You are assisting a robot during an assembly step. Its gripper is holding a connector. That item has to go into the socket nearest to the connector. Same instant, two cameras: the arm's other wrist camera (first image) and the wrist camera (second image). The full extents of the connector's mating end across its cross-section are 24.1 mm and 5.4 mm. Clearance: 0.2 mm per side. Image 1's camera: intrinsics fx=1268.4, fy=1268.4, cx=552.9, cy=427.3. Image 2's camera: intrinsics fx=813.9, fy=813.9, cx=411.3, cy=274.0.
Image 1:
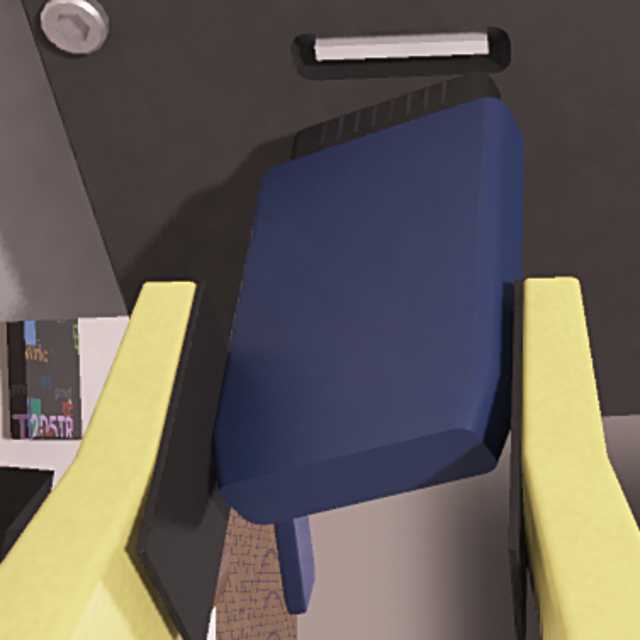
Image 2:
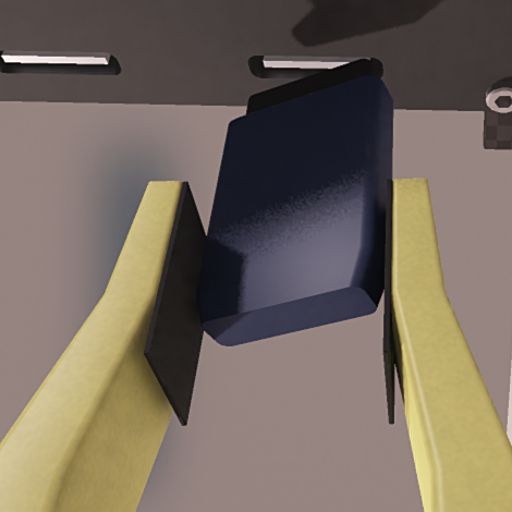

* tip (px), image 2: x=312, y=87
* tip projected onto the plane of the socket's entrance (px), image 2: x=317, y=54
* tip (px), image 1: x=396, y=118
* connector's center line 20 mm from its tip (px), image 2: x=303, y=170
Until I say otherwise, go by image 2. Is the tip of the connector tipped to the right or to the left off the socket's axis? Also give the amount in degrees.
1° left
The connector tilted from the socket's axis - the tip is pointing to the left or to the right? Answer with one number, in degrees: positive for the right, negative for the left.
-1
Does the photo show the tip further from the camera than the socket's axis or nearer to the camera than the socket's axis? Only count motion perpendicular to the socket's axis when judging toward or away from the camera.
nearer
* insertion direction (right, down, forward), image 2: [0.04, -0.86, 0.50]
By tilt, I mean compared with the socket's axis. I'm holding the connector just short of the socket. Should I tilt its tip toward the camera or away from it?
Toward the camera.
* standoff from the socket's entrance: 7.8 mm
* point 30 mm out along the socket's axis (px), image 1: x=389, y=214
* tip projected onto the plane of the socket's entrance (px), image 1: x=398, y=80
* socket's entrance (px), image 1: x=401, y=53
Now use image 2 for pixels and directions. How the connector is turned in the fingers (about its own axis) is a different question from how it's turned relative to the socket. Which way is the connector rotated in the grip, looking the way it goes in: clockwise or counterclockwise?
counterclockwise
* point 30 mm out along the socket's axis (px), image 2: x=297, y=203
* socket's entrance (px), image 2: x=315, y=68
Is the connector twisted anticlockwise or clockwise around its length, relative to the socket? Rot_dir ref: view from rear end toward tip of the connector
anticlockwise
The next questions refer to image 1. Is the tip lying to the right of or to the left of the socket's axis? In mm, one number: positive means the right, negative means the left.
-0.1
